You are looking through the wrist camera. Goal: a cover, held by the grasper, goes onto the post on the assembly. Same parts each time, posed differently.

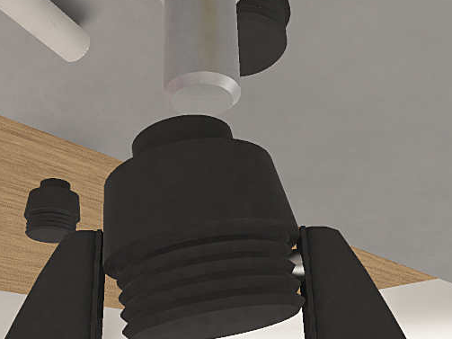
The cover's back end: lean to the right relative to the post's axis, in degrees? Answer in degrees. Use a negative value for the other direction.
9
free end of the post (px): (202, 101)
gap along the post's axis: 13.0 mm

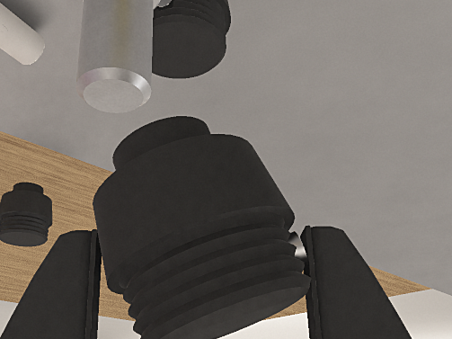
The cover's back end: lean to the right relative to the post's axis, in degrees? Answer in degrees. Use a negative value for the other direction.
19
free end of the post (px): (113, 96)
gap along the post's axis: 18.2 mm

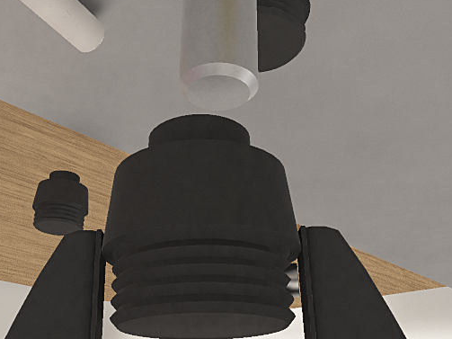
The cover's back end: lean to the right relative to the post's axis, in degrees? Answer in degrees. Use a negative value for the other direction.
2
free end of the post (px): (218, 93)
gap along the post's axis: 12.6 mm

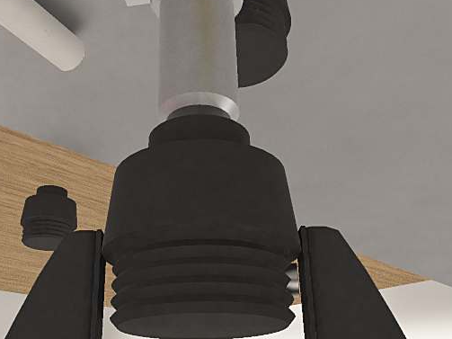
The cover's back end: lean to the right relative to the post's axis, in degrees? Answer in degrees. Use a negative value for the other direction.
0
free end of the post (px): (198, 122)
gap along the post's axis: 4.7 mm

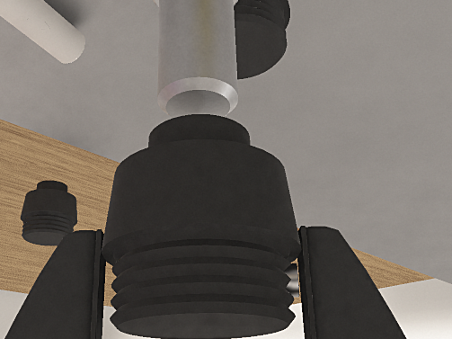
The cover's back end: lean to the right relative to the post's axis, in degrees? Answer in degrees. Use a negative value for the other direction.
0
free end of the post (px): (198, 107)
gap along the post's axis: 8.4 mm

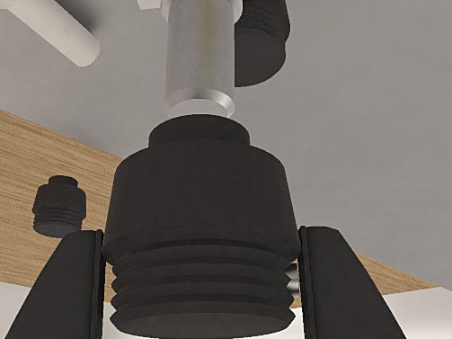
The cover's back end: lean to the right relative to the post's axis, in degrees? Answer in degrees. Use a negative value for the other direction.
2
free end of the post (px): (198, 114)
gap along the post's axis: 16.0 mm
